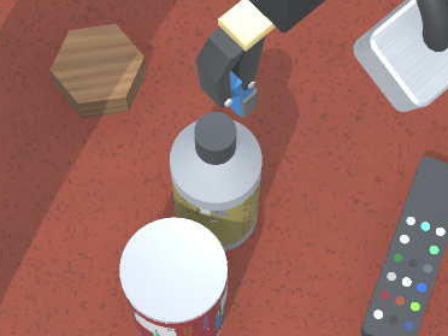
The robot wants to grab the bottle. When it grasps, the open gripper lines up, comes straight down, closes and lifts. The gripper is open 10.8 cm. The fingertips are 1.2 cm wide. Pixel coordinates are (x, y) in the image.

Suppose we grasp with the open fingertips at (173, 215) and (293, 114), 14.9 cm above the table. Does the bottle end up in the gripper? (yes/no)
no
